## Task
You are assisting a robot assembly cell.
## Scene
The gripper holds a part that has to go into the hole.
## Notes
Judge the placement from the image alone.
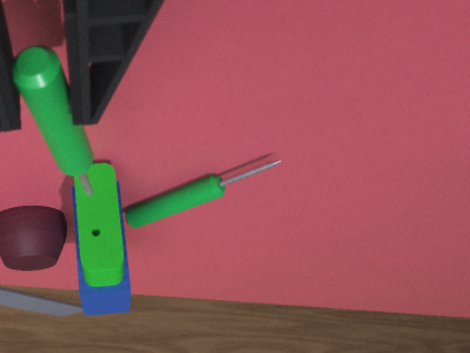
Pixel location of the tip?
(91, 195)

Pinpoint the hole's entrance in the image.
(96, 232)

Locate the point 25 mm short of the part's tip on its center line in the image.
(79, 167)

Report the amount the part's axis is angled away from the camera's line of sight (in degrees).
22

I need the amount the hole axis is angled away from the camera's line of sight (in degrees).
19

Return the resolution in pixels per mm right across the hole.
2.5

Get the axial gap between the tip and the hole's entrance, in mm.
39

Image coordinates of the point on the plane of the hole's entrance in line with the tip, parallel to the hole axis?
(95, 231)

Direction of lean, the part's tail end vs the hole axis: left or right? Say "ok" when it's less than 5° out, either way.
left

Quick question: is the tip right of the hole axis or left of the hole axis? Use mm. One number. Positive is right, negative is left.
0

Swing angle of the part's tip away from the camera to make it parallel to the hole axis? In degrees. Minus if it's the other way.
-1

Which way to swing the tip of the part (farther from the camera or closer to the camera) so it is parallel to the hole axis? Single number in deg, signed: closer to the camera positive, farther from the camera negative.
1
